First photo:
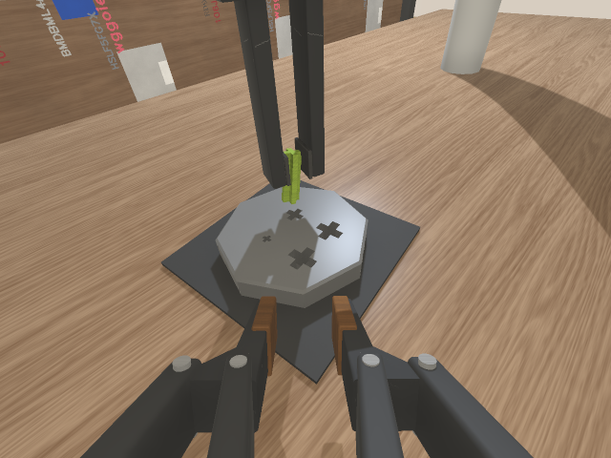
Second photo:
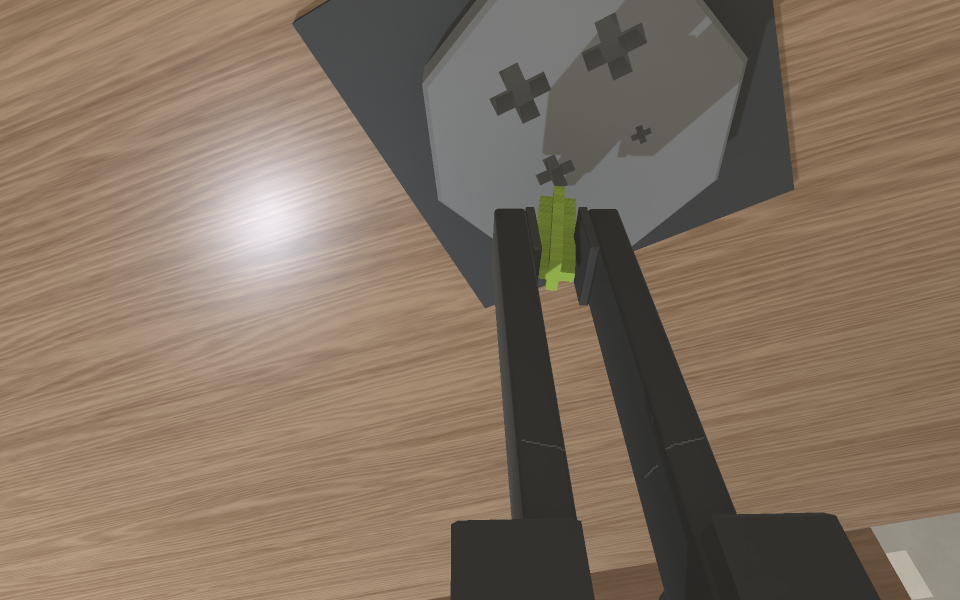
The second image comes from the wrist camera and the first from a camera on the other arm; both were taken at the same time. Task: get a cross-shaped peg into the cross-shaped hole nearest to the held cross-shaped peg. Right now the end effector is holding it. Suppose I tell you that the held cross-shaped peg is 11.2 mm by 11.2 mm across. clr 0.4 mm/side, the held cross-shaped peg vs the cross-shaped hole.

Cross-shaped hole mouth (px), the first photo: (294, 214)
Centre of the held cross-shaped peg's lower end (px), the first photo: (290, 200)
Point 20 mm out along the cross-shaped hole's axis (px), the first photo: (292, 190)
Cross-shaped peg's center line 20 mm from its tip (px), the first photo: (291, 172)
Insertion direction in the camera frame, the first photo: [0.05, 0.74, 0.67]
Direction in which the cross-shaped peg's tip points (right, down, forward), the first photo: [-0.05, 0.82, 0.56]
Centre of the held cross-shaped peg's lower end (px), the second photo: (557, 201)
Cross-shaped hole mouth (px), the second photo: (555, 172)
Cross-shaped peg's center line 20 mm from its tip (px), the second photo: (555, 243)
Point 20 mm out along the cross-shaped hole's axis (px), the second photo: (564, 206)
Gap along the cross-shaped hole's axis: 8.8 mm
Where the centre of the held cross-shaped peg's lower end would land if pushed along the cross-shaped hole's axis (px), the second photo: (553, 186)
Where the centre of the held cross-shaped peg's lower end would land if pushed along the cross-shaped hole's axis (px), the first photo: (291, 210)

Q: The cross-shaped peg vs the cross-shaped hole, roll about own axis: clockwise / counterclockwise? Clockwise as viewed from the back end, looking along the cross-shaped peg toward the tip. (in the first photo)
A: Clockwise

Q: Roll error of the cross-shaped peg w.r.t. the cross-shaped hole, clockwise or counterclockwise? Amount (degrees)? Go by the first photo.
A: 27.8° clockwise

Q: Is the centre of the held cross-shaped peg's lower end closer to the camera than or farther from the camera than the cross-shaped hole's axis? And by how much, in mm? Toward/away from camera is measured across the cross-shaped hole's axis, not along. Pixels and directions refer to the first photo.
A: 4.8 mm farther

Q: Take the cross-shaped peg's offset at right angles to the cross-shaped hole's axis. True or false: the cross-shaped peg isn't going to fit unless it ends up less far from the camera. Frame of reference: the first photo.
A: True

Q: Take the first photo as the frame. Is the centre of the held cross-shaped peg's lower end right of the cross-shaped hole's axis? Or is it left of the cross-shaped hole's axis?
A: Left

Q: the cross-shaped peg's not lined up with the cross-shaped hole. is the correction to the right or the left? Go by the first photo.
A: to the right

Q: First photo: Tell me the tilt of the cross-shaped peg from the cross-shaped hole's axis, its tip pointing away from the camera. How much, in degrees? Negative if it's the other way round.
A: -7.6

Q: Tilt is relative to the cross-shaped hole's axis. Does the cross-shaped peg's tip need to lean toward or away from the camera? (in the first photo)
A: It needs to lean away from the camera.

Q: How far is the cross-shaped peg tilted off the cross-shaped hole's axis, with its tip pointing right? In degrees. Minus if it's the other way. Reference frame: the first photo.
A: -6.7

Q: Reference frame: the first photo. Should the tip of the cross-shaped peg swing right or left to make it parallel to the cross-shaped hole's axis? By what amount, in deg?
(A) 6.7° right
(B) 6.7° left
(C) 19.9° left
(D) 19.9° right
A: A

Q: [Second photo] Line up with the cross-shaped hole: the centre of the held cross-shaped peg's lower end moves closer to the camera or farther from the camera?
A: Closer
